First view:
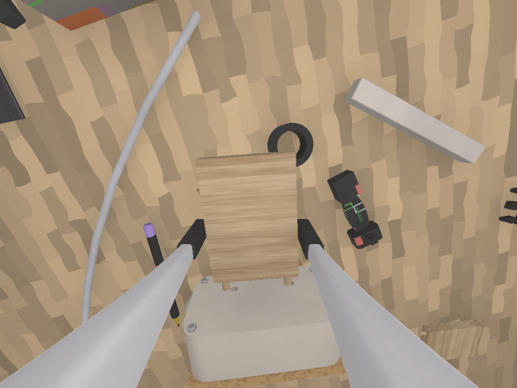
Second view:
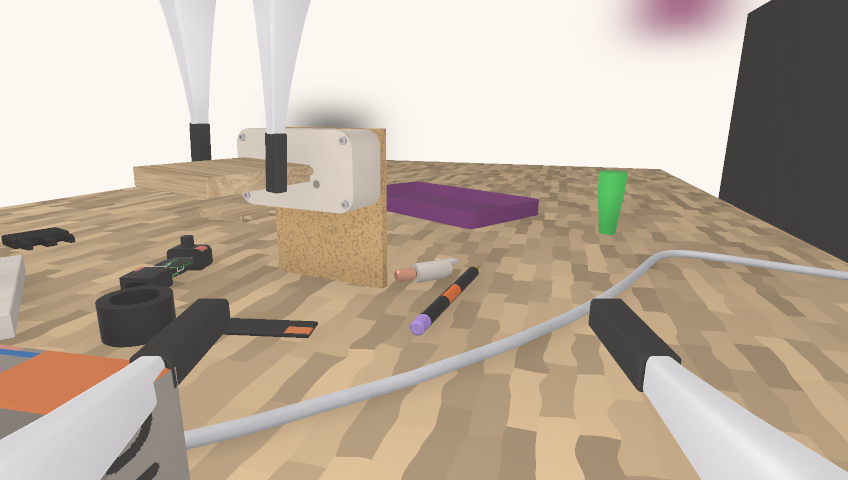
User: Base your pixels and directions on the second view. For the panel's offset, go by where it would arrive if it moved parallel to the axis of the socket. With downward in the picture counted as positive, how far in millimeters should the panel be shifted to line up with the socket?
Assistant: +8.9 mm

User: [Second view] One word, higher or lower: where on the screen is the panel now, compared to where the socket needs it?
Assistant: higher

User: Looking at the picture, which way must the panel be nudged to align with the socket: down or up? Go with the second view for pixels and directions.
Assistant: Down

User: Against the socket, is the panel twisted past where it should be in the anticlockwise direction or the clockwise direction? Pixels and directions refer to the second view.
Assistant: clockwise

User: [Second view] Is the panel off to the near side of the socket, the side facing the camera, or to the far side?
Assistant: near
